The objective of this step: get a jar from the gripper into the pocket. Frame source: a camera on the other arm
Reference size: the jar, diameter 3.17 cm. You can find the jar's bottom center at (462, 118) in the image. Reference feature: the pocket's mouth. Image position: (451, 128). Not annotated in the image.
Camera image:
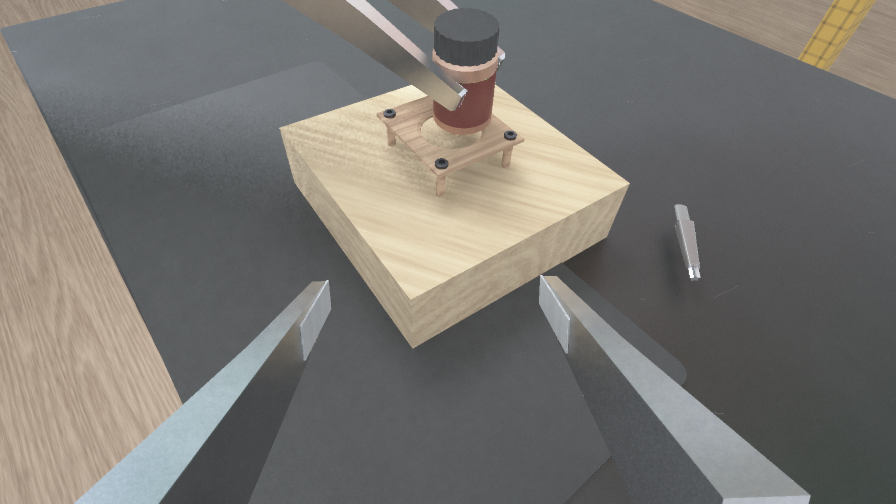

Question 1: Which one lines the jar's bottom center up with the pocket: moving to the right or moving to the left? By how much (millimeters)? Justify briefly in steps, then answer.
Bottom at (462, 118), pocket at (451, 128)
Gap along the axis ≈ 2.5 mm
Pushed straight in, it lands at (461, 122)
Its miss has a component of 10.2 px to the right
Scale that way ≈ 1.83 px/mm
Offset = 10.2 / 1.83 = 5.6 mm
Answer: Left, 5.6 mm
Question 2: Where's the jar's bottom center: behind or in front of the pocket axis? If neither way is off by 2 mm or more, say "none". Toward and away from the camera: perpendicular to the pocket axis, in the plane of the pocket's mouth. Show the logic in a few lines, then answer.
Bottom at (462, 118), pocket at (451, 128)
Gap along the axis ≈ 2.5 mm
Pushed straight in, it lands at (461, 122)
Its miss has a component of 6.7 px away from the viewer
Scale that way ≈ 1.07 px/mm
Offset = 6.7 / 1.07 = 6.3 mm
Answer: Behind
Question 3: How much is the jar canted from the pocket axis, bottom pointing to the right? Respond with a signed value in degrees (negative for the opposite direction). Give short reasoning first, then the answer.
Bottom at (462, 118)
50 mm back along its center line: (466, 29)
If it were straight, that would be at (468, 26)
The difference has a component of 1.5 px to the left
At about 2.15 px/mm, that's 1.5 / 2.15 = 0.7 mm
Its tail end leans asin(0.7 / 50) = 1° that way, so its bottom points to the right
Answer: 1
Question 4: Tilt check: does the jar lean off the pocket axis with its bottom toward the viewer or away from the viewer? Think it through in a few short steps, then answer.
Bottom at (462, 118)
50 mm back along its center line: (466, 29)
If it were straight, that would be at (468, 26)
The difference has a component of 3.4 px toward the viewer
At about 0.97 px/mm, that's 3.4 / 0.97 = 3.5 mm
Its tail end leans asin(3.5 / 50) = 4° that way, so its bottom points away from the viewer
Answer: Away
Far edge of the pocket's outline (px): (452, 111)
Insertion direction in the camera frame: [-0.04, 0.65, 0.76]
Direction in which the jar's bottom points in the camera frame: [-0.02, 0.59, 0.80]
